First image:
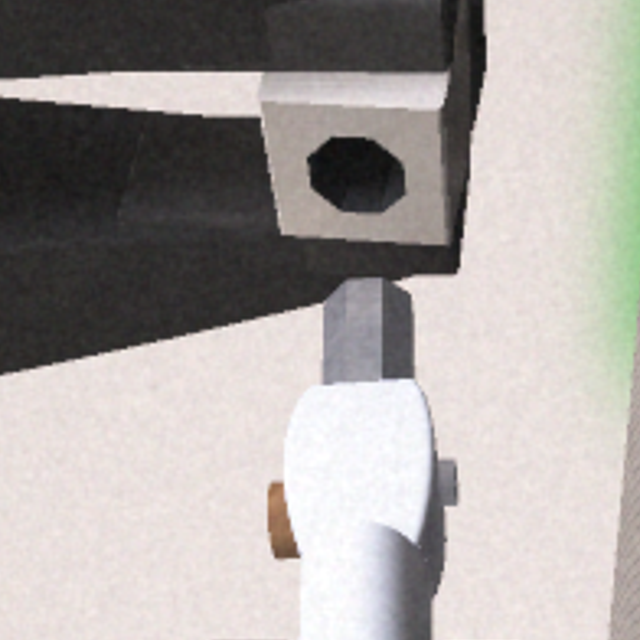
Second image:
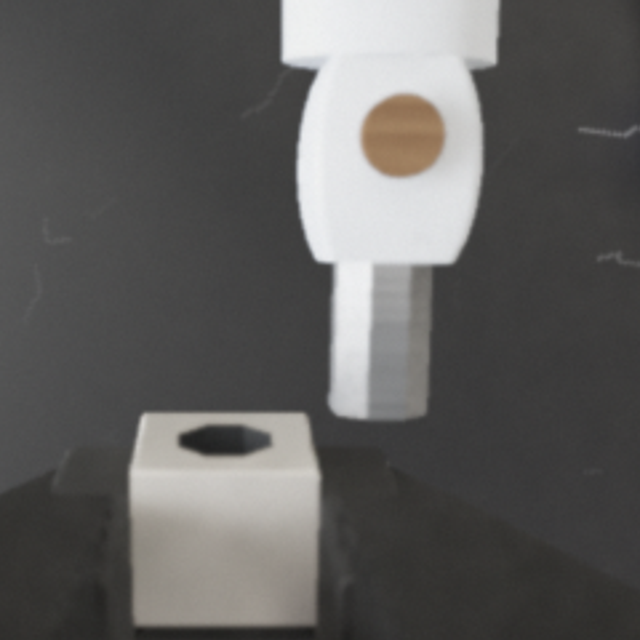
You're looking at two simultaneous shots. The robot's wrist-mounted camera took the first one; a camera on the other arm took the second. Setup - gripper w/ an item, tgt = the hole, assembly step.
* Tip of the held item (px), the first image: [369, 307]
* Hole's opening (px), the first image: [356, 176]
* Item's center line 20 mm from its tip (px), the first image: [368, 466]
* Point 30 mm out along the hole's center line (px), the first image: [292, 425]
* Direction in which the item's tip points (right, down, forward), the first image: [0.01, -0.86, 0.51]
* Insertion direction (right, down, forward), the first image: [0.18, -0.84, 0.51]
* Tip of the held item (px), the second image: [377, 412]
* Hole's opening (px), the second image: [224, 440]
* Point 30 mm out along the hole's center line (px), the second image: [224, 123]
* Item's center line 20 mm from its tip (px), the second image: [384, 203]
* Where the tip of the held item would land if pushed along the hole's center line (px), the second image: [376, 438]
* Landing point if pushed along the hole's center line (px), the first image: [374, 288]
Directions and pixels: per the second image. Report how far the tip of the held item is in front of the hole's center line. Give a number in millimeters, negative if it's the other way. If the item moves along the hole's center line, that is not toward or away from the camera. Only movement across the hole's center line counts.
-1.5
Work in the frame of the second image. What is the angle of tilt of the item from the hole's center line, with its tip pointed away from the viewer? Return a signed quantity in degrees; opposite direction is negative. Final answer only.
-10
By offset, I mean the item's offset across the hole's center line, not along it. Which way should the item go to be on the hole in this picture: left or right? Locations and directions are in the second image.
left
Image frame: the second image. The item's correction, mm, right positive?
-14.7 mm
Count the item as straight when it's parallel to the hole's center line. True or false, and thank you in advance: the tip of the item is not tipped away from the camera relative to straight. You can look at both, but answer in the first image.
False
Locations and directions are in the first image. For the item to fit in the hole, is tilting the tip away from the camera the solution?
No
